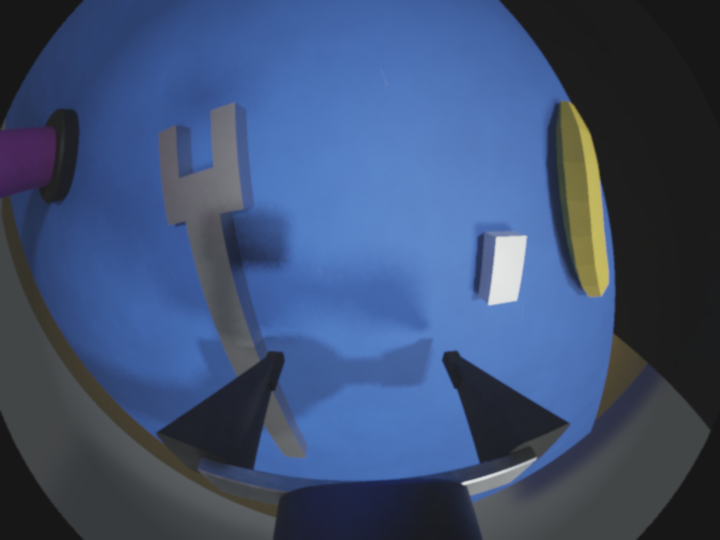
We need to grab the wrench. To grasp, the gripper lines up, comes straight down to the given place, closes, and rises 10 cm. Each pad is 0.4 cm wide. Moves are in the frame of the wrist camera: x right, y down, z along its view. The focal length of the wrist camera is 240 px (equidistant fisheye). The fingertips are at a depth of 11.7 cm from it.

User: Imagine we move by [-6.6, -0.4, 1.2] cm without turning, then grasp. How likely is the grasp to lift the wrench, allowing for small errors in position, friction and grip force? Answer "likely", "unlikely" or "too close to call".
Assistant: likely

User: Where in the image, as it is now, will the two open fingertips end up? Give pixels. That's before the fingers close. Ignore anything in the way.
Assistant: [197, 334] and [321, 345]
